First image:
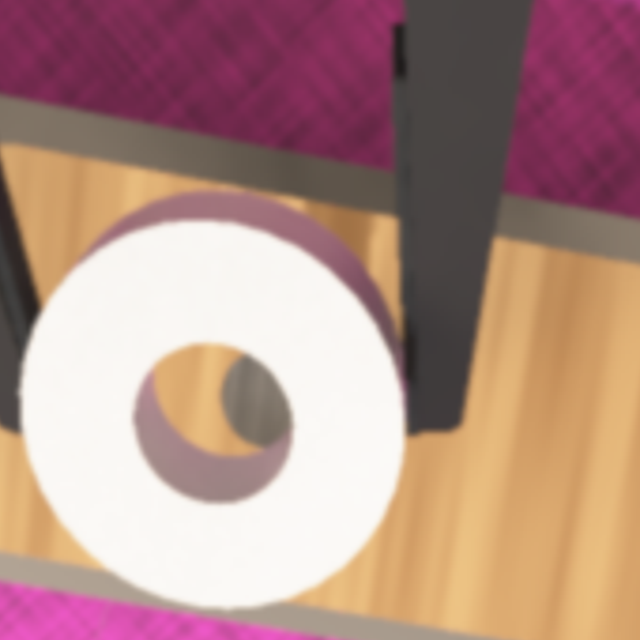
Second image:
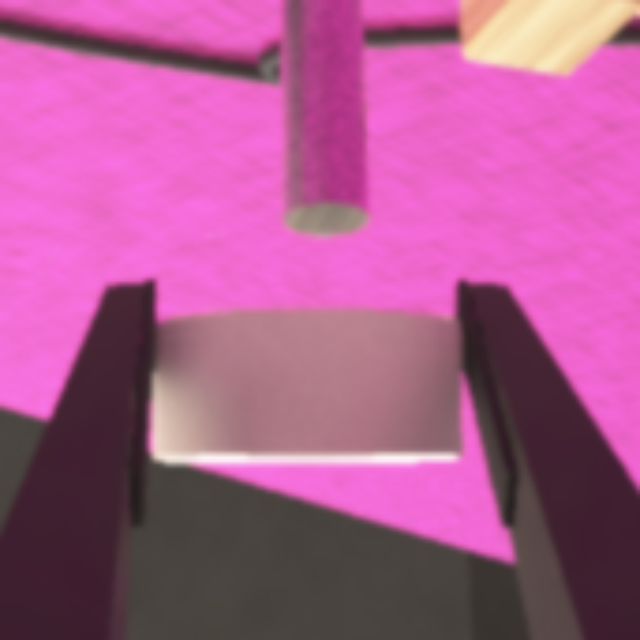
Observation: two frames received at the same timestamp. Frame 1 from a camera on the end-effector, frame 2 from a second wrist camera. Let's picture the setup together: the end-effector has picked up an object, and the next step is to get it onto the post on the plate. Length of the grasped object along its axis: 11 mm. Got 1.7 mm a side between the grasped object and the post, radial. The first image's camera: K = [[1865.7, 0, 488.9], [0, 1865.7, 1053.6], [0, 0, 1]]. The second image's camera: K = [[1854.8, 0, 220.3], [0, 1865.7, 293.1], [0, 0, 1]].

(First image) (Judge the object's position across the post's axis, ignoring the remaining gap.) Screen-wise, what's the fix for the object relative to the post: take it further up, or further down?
Take it further down on the screen.
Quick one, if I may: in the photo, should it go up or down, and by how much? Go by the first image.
Down, 1.5 mm
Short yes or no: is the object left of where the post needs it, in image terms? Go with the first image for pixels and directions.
Yes
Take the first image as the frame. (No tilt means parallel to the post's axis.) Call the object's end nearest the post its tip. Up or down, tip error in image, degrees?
Up 14°
